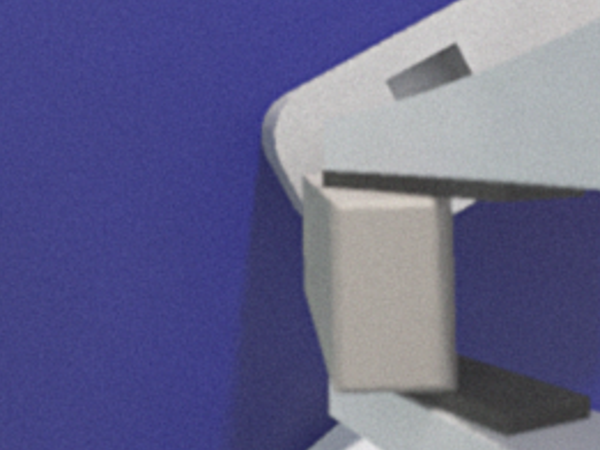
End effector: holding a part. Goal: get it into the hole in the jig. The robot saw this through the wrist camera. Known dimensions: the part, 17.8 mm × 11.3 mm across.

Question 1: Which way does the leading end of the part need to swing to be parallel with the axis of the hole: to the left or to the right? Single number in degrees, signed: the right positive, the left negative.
-3

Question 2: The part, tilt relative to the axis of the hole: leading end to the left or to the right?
Right

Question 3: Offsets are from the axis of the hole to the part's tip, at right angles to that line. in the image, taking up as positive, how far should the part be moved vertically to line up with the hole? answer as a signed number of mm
+18 mm

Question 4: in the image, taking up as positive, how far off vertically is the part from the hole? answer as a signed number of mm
-18 mm

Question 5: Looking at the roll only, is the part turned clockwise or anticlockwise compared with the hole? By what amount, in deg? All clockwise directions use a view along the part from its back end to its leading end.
27 degrees clockwise
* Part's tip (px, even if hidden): (339, 230)
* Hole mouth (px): (448, 113)
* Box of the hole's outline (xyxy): [384, 41, 512, 186]
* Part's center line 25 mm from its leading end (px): (356, 250)
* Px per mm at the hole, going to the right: 5.7
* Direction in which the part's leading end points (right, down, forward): [-0.03, 0.02, 1.00]

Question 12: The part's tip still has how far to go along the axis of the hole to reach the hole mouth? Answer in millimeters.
Hard to tell from nearly end-on: probably 1 to 19 mm. A look from the side would settle it.
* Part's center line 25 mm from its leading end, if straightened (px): (366, 252)
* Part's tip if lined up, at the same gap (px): (470, 112)
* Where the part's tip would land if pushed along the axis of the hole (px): (328, 221)
